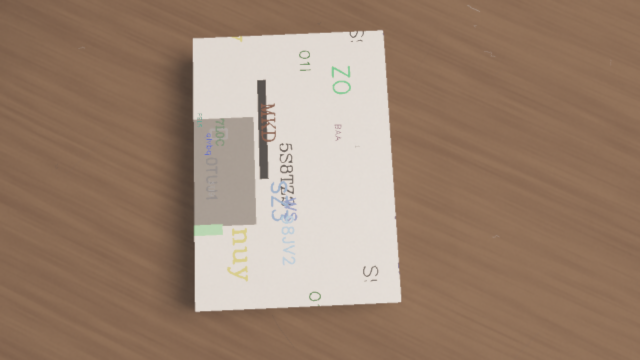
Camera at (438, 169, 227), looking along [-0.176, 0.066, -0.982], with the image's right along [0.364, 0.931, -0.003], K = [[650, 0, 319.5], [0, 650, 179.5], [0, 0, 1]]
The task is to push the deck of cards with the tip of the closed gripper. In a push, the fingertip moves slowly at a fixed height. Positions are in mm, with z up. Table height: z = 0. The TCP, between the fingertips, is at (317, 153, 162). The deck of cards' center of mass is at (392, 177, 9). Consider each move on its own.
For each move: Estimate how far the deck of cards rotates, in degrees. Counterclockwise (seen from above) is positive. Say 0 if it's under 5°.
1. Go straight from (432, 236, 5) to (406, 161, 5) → -37
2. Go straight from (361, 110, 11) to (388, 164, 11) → 0
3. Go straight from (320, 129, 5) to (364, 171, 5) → -29
